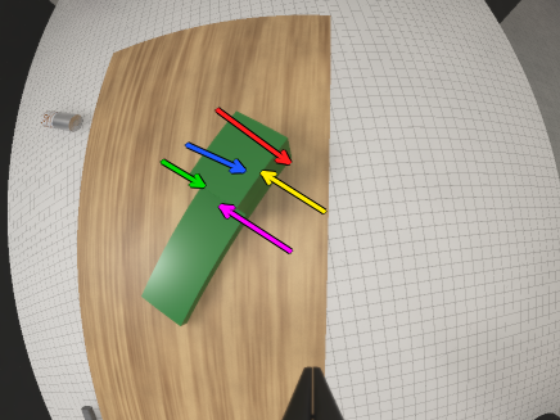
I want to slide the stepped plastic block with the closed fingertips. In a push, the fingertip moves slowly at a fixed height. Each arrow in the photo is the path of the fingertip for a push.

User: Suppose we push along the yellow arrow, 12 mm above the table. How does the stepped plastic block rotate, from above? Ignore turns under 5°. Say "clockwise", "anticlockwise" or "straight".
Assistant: anticlockwise
